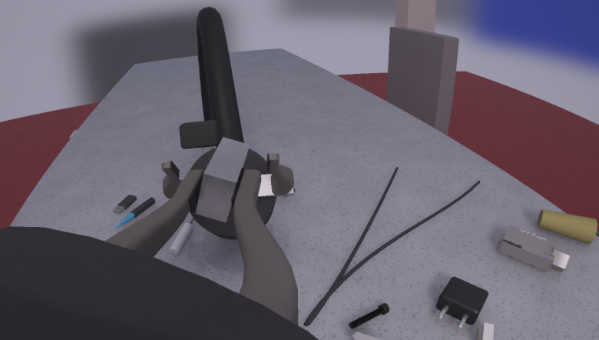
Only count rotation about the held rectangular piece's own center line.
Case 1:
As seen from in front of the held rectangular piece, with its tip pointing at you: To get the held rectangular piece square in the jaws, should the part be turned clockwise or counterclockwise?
Clockwise
